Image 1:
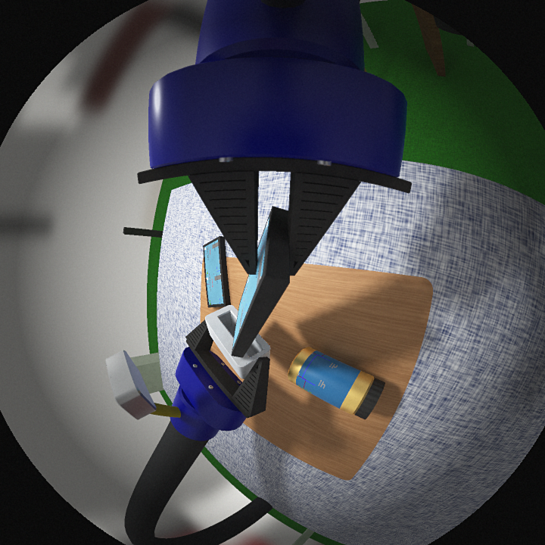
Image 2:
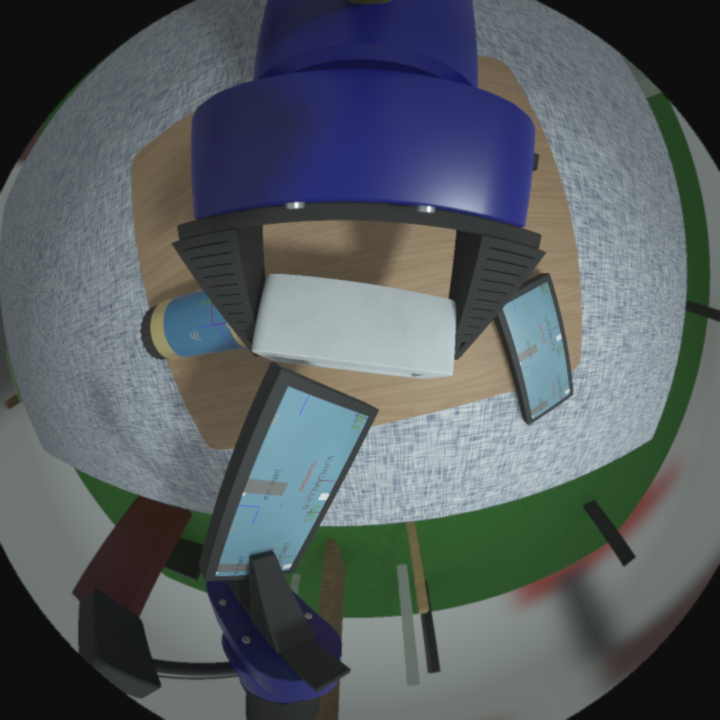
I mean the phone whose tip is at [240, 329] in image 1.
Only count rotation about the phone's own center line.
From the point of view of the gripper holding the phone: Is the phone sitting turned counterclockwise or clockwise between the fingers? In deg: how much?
2° clockwise
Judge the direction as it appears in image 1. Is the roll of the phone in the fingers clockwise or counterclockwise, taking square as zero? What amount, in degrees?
2° clockwise
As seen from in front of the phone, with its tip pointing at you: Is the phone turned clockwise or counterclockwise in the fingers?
counterclockwise
